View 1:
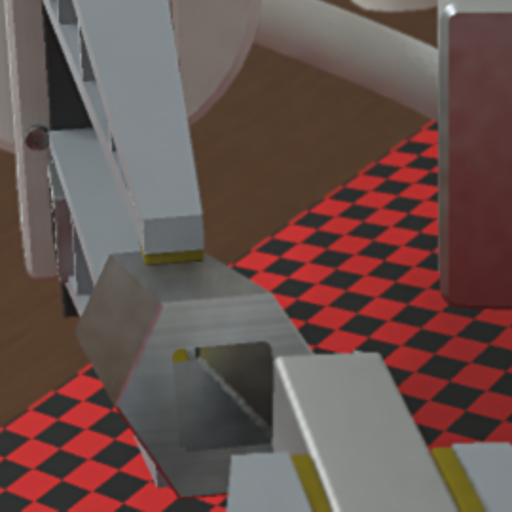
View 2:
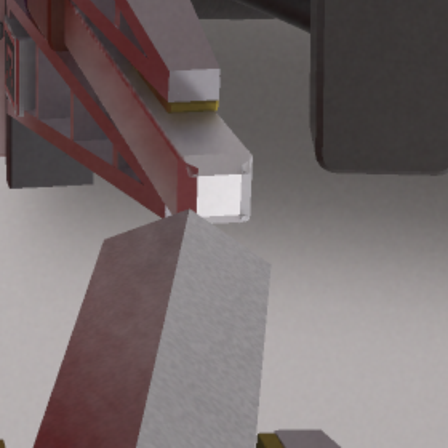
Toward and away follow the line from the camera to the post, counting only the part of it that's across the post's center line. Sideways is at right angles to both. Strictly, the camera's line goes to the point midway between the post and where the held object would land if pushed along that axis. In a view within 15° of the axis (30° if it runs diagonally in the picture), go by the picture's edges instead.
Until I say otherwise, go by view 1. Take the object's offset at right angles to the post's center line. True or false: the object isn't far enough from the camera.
False

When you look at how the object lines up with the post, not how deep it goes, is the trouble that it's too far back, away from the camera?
Yes

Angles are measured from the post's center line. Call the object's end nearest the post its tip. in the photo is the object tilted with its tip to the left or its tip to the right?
right

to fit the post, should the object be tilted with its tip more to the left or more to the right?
left

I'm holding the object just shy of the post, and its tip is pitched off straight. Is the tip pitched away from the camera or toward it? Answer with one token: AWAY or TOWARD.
TOWARD

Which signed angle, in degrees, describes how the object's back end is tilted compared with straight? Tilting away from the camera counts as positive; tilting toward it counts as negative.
+20°

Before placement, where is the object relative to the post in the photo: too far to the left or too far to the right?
It's too far to the left.

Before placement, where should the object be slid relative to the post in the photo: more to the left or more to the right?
It should be slid more to the right.
